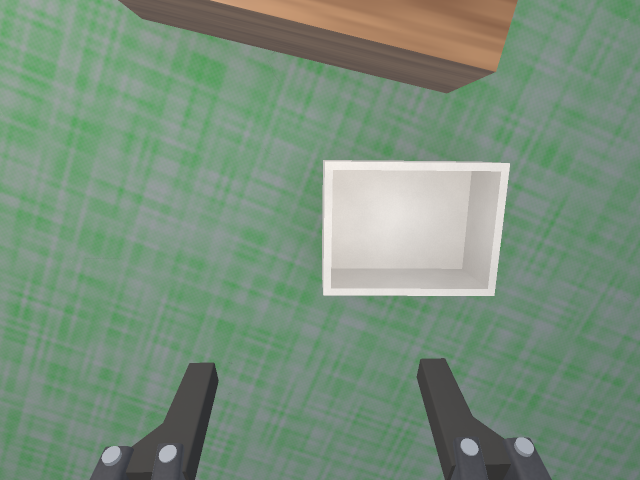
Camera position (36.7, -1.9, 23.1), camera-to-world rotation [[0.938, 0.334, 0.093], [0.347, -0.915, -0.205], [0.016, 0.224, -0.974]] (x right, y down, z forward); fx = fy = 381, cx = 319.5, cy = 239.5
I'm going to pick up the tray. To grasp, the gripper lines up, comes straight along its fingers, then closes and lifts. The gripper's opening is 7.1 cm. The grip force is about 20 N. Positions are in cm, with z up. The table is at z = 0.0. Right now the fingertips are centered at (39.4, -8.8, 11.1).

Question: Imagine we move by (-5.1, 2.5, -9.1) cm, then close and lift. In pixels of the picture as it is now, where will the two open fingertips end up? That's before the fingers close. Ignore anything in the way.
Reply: (182, 215) and (309, 214)

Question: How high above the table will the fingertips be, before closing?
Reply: 2.0 cm

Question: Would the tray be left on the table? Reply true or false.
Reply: true
